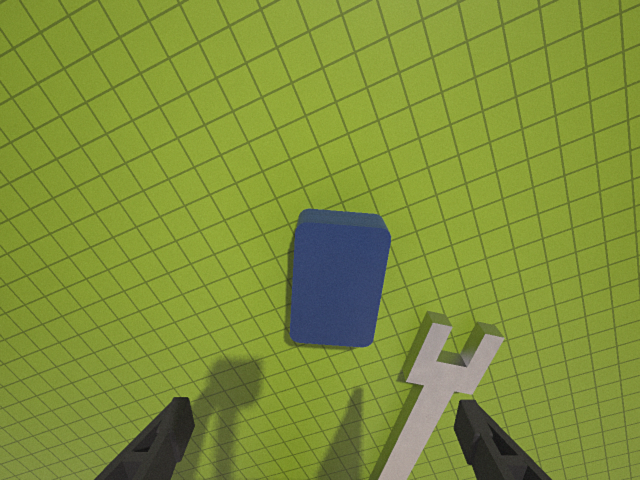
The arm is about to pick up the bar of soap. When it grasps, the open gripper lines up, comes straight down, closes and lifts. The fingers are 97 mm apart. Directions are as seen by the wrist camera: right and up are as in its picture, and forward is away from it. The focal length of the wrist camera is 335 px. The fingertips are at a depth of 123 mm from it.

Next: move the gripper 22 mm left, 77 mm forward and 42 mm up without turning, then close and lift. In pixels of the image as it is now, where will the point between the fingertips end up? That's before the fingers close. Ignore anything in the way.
[285, 276]

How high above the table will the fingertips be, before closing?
7 mm

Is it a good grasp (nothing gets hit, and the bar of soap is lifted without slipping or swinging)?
No
